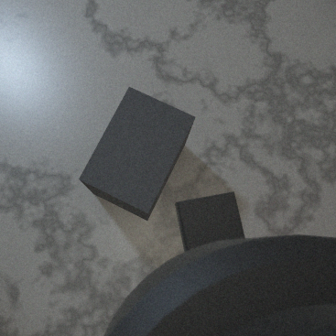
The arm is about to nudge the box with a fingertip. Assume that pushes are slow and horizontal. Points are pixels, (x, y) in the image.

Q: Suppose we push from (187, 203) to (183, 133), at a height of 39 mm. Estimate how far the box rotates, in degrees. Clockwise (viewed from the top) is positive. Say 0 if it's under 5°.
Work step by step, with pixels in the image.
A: In the image, it goes mostly up.
The center of mass is at (139, 159).
The push's line passes right of the center of mass.
Pushing up, right of the center of mass, turns it counterclockwise.
Answer: -15
